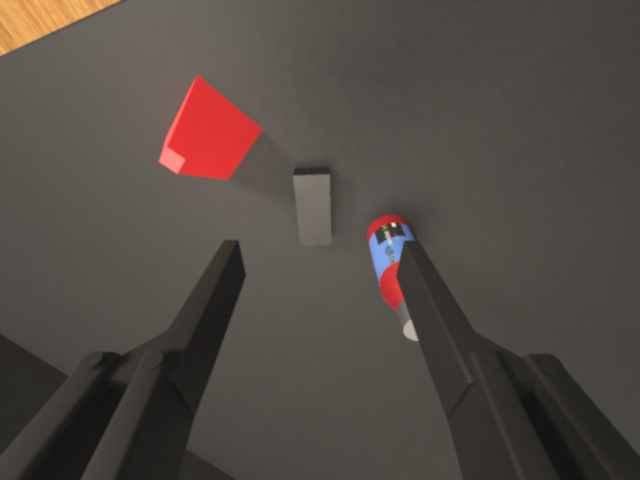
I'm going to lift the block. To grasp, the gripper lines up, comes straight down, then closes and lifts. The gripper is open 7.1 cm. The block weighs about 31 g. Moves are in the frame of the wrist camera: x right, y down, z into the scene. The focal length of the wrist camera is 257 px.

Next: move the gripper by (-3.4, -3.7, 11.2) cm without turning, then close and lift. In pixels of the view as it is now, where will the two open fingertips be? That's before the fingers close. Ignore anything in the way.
(242, 207) and (322, 208)

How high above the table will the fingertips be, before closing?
0.9 cm

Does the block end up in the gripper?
No
